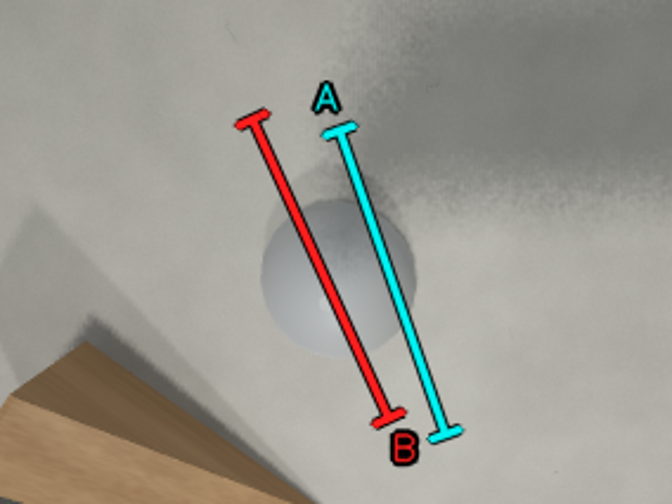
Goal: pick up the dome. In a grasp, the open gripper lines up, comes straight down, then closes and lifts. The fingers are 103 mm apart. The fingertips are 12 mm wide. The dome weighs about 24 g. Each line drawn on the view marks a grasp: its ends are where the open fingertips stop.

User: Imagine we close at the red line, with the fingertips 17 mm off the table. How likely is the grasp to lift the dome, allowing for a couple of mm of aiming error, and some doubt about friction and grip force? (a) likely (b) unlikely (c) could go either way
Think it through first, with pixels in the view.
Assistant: Open fingertips: (252, 119) and (388, 418)
Way in: clear.
The fingers overlap it by 10 mm from their tips.
They meet a corner or a slope.
That's too steep for friction to hold.
Answer: b
